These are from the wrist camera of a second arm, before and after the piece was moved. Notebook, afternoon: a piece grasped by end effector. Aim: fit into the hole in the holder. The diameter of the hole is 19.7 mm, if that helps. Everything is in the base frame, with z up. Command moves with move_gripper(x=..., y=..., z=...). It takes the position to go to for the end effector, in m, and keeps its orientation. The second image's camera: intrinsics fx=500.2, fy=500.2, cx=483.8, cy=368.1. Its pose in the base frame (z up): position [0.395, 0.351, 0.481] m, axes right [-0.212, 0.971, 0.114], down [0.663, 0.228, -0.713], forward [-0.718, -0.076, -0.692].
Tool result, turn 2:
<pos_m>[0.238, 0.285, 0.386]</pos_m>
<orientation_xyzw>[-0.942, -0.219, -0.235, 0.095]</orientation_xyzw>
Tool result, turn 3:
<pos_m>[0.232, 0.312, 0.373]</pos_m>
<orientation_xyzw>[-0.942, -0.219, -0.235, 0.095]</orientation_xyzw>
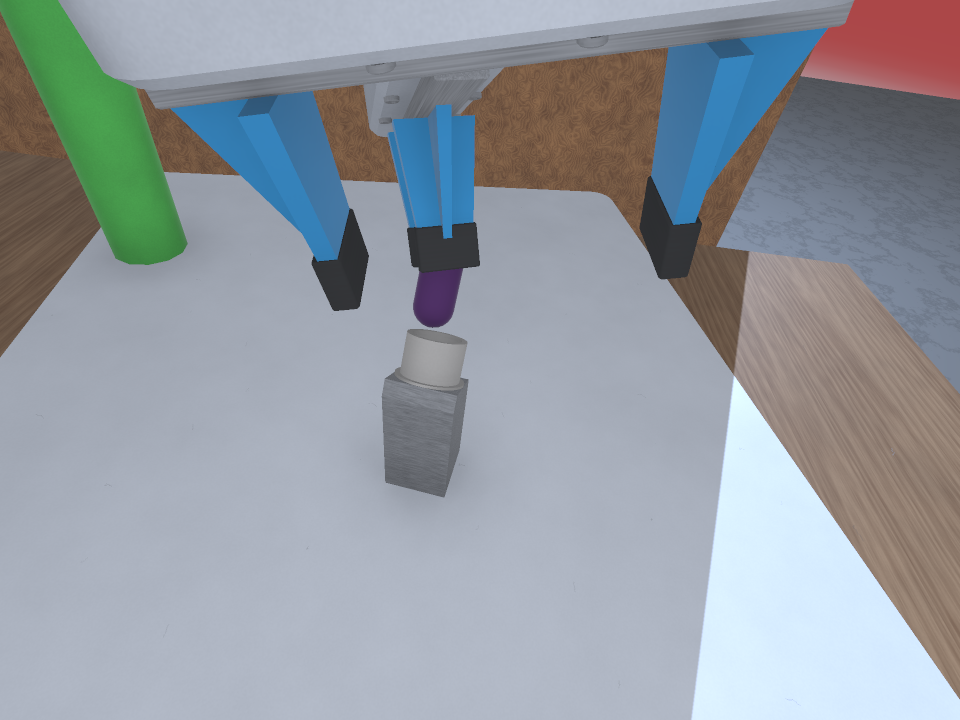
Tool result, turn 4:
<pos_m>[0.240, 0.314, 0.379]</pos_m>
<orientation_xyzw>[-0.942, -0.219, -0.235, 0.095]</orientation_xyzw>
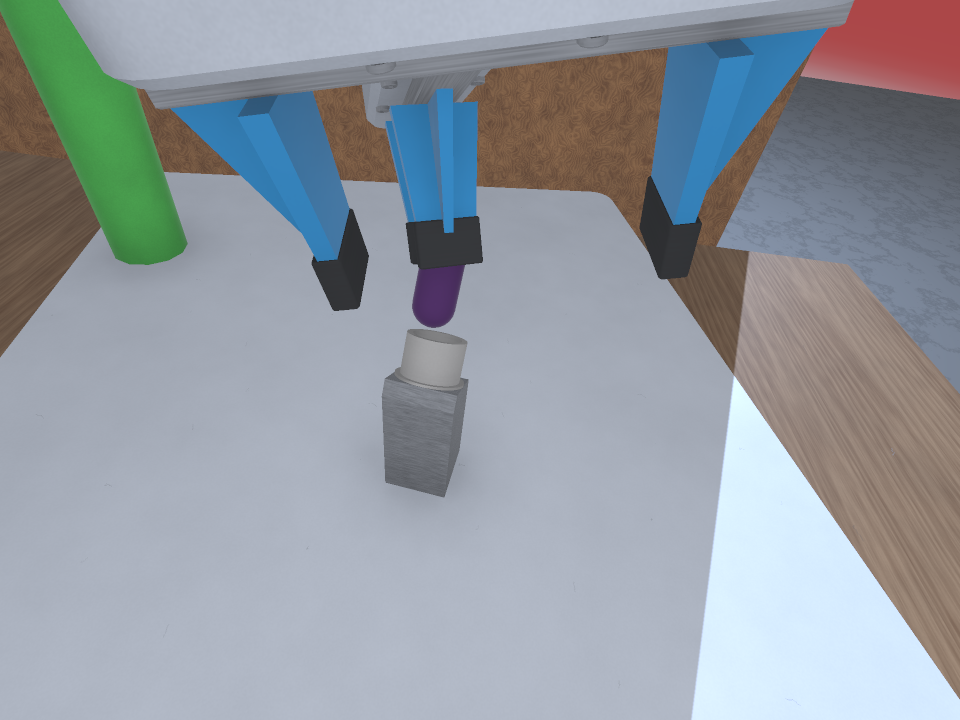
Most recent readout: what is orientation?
[-0.942, -0.219, -0.235, 0.095]
